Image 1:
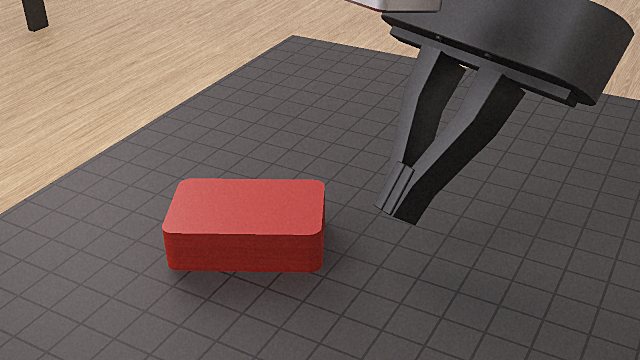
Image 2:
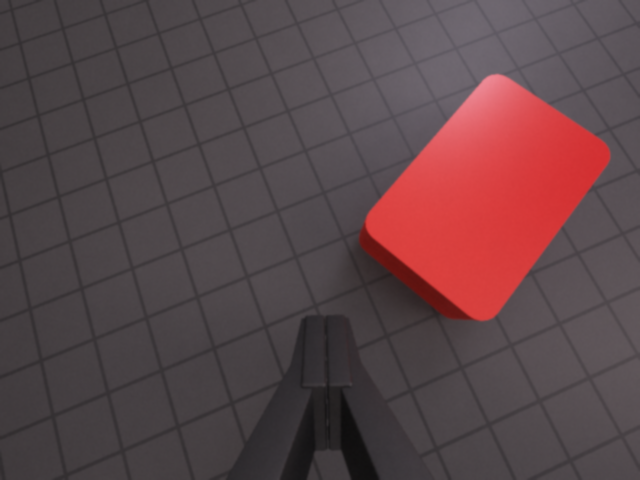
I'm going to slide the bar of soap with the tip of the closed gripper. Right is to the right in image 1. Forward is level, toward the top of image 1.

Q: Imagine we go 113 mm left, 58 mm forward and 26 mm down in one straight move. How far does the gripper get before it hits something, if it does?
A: About 34 mm
